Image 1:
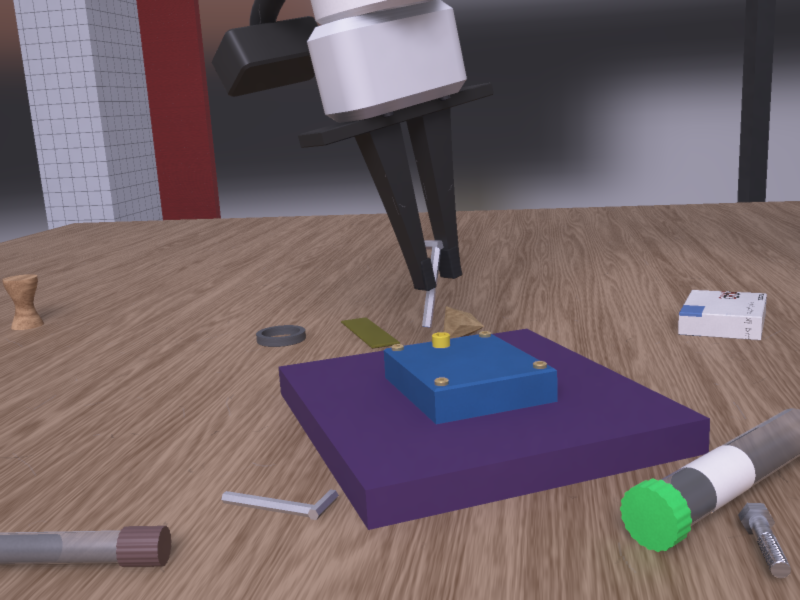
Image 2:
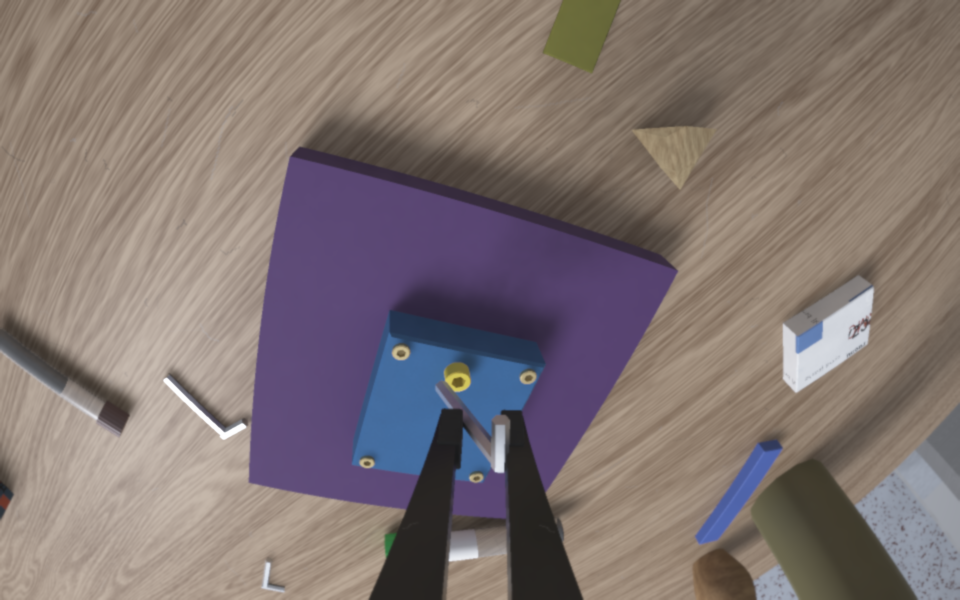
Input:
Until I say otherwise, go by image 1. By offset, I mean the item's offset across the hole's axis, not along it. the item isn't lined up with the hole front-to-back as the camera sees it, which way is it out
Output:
forward, toward the camera
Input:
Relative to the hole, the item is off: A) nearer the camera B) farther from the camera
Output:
A
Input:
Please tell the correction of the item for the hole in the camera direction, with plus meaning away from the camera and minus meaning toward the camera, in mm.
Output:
+1.8 mm
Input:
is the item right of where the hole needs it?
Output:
no
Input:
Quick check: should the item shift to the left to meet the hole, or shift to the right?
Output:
It should shift to the right.
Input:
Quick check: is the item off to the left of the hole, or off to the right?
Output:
It's off to the left.
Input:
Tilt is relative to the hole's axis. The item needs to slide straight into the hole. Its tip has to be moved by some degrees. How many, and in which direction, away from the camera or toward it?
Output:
16 degrees, away from the camera.
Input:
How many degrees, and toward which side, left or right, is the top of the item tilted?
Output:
10 degrees, right
